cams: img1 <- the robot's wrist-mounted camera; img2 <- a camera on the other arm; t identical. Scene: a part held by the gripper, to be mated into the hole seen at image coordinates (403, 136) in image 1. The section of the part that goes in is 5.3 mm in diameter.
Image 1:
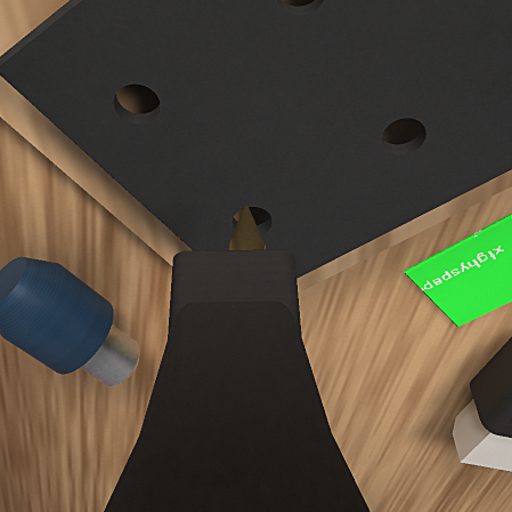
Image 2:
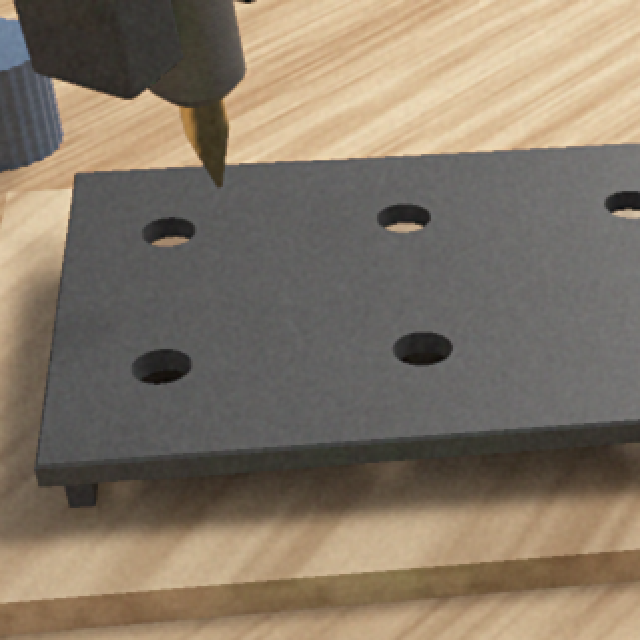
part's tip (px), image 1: (246, 207)
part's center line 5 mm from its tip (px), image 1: (246, 232)
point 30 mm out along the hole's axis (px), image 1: (445, 265)
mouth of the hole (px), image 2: (422, 348)
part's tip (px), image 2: (219, 186)
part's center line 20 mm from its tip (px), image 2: (186, 33)
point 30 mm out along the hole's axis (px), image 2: (410, 119)
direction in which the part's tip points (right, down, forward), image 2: [0.03, 0.67, 0.74]
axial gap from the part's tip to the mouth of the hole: 1.55 cm
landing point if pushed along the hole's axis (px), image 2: (235, 297)
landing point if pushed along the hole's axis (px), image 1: (244, 147)
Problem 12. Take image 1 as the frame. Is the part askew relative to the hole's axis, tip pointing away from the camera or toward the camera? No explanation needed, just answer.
toward
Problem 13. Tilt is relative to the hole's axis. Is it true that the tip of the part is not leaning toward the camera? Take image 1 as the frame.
No
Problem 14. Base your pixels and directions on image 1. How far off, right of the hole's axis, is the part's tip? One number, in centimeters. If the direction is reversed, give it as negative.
-2.62
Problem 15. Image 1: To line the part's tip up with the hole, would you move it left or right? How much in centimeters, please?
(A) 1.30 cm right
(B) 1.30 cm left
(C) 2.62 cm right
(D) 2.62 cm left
C
